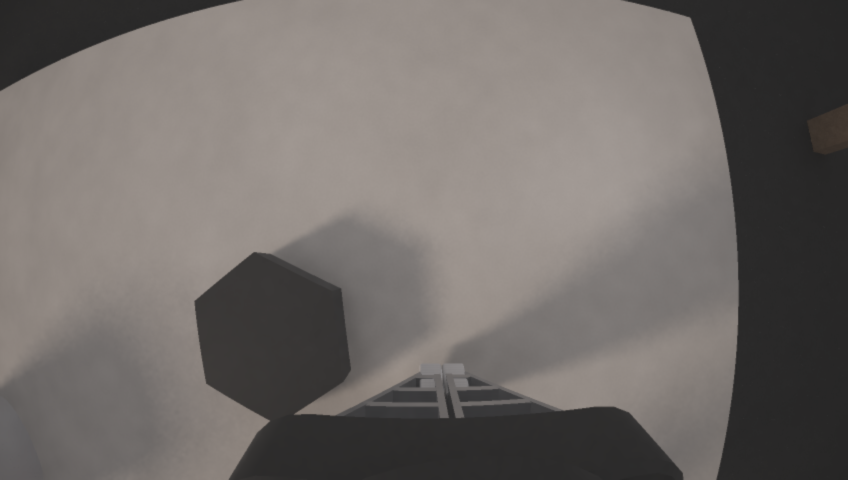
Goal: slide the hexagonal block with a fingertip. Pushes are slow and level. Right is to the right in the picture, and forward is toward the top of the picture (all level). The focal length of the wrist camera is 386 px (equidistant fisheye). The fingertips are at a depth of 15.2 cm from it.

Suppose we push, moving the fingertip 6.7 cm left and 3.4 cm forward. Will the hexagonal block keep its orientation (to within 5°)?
No
